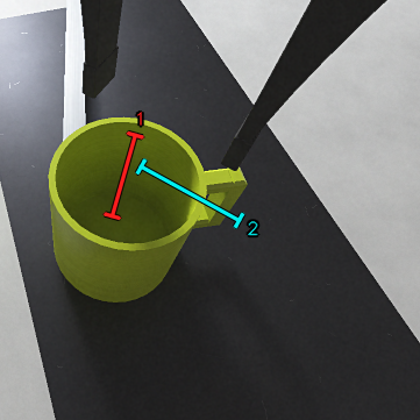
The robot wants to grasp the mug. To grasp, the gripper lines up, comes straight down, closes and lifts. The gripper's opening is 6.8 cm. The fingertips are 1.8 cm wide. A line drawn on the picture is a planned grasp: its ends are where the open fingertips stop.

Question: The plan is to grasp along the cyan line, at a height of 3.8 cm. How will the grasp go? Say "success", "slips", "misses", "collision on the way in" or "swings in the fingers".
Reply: collision on the way in
